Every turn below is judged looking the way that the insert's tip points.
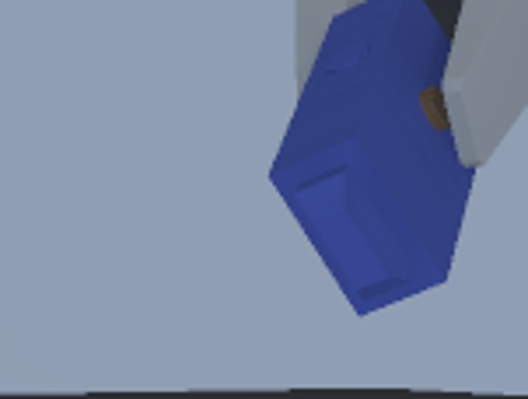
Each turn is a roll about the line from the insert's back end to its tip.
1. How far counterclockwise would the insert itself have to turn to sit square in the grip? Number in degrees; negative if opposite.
18

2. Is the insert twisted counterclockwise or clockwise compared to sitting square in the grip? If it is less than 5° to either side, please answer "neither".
clockwise

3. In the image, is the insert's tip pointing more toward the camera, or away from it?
toward
